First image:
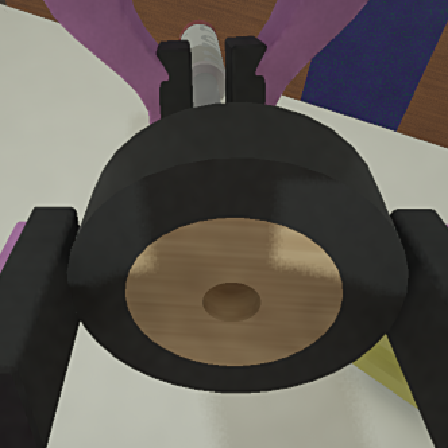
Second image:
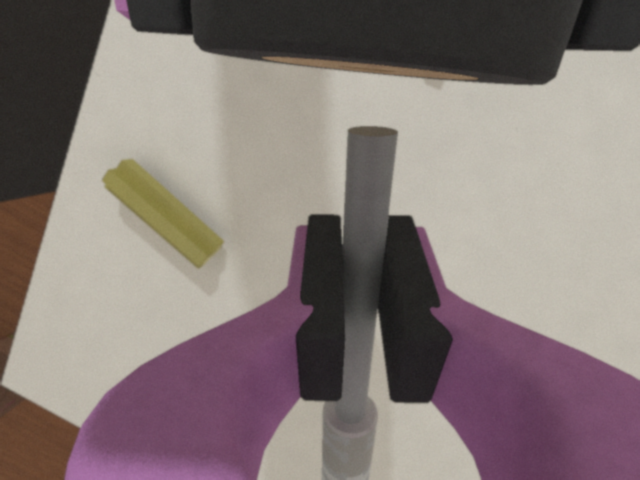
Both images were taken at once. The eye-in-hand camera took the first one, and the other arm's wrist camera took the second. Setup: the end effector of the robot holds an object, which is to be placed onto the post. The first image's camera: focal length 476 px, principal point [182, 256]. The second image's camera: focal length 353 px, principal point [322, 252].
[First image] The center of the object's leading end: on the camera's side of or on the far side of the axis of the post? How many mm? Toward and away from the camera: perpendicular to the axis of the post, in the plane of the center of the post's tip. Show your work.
The first image: leading end at [231, 235], post at [219, 208]
The second image: leading end at [367, 69], post at [372, 130]
Let g be the gap along the axis, d the offset away from the first image's camera, and s the offset to the right in the first image
s ≈ 1.3 mm
In the first image it looks 4.3 mm out along the axis: 0.53 g + 0.85 d - 0.01 s = 4.3
In the second image it looks 7.7 mm out along the axis: 0.98 g + 0.19 d - 0.04 s = 7.7
Solving: g = 7.9 mm, d = 0.2 mm
Answer: Far side, 0.2 mm
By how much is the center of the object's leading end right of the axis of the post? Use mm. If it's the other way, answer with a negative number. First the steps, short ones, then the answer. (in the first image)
Leading end at [231, 235], post at [219, 208]
Gap along the axis ≈ 7.9 mm
Pushed straight on, it lands at [227, 208]
Its miss has a component of 7.6 px right
Scale that way ≈ 5.99 px/mm
Offset = 7.6 / 5.99 = 1.3 mm
Answer: 1.3
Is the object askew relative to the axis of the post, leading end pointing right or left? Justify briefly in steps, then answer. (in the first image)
Leading end at [231, 235]
10 mm back along its center line: [231, 280]
If it were straight, that would be at [237, 276]
The difference has a component of 6.3 px left
At about 7.26 px/mm, that's 6.3 / 7.26 = 0.9 mm
Its back end leans asin(0.9 / 10) = 5° that way, so its leading end points right
Answer: Right
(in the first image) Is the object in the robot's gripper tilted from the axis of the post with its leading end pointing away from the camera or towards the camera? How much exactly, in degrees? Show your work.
Leading end at [231, 235]
10 mm back along its center line: [231, 280]
If it were straight, that would be at [237, 276]
The difference has a component of 3.6 px away from the camera
At about 5.48 px/mm, that's 3.6 / 5.48 = 0.7 mm
Its back end leans asin(0.7 / 10) = 4° that way, so its leading end points towards the camera
Answer: Towards, 4 deg
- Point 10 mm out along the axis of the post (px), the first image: [223, 243]
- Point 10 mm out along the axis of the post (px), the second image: [379, 51]
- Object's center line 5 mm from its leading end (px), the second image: [373, 25]
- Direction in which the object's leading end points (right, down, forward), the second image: [-0.09, 0.89, 0.44]
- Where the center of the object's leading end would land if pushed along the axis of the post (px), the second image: [363, 130]
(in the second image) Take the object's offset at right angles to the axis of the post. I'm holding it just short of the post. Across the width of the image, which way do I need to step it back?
To the right.
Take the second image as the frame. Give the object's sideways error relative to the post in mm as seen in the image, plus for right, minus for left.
-1.3 mm
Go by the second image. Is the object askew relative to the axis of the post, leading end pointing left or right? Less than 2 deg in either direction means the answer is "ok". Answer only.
Left
